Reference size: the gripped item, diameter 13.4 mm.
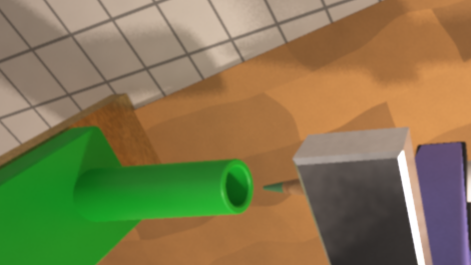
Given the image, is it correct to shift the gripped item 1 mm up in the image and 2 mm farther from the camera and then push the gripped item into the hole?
Yes. It's already straight, so go ahead.
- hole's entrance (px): (238, 186)
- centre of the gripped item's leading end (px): (263, 187)
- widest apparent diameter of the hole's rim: 40 px
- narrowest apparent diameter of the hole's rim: 23 px
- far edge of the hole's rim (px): (249, 185)
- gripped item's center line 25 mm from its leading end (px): (335, 185)
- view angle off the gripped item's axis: 62°
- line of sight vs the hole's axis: 58°
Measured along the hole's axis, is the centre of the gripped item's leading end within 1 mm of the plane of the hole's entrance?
no
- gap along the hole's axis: 10 mm
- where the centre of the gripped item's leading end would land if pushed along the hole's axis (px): (234, 189)
